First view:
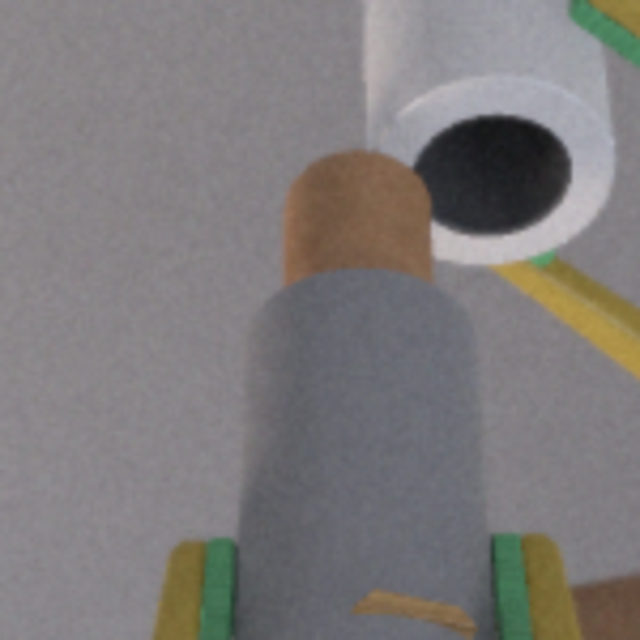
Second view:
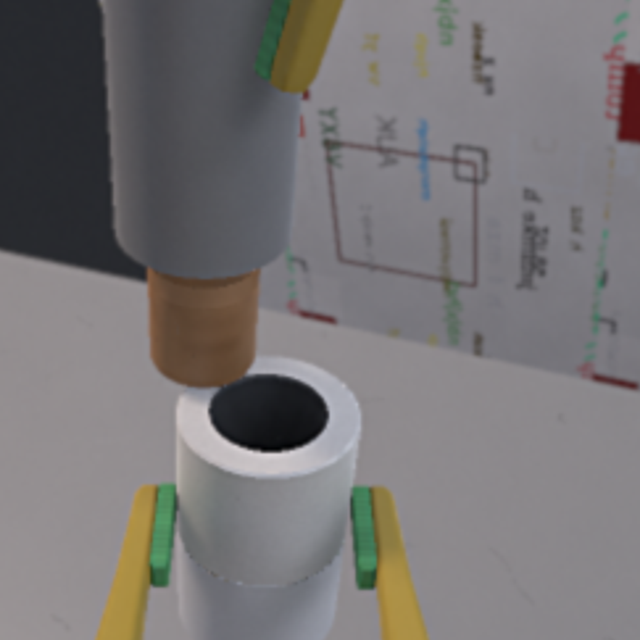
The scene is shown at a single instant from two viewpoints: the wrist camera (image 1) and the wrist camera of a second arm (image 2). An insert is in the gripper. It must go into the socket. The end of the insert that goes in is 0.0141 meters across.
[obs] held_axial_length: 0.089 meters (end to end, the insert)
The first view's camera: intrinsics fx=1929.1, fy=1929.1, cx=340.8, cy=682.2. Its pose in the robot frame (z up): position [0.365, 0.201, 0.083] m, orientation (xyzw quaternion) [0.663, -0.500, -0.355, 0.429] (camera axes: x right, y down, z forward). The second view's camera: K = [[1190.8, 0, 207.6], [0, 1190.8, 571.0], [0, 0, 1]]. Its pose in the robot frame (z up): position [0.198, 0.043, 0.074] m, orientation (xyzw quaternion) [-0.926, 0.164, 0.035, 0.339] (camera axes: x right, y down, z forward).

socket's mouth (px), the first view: (491, 177)
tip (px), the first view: (357, 203)
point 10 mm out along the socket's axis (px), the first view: (497, 252)
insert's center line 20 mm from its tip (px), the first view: (360, 357)
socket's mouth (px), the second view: (268, 412)
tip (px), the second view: (202, 355)
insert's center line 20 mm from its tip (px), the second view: (204, 223)
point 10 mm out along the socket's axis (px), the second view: (272, 349)
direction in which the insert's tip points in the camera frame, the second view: [-0.01, 0.67, 0.74]
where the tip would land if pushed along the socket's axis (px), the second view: (202, 362)
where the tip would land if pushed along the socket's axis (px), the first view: (357, 195)

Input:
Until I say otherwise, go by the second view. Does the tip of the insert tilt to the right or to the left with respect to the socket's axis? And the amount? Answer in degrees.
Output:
0.0°

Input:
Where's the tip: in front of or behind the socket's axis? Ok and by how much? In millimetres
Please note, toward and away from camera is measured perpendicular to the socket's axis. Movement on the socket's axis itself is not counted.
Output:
behind, 9.7 mm

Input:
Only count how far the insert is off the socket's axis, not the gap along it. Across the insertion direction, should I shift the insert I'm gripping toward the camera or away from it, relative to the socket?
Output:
I should shift it toward the camera.

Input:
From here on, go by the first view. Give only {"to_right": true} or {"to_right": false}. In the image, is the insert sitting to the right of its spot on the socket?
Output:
{"to_right": false}

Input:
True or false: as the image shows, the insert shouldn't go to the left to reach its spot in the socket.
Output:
True

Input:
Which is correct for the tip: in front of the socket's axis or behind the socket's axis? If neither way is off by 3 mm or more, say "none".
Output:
none
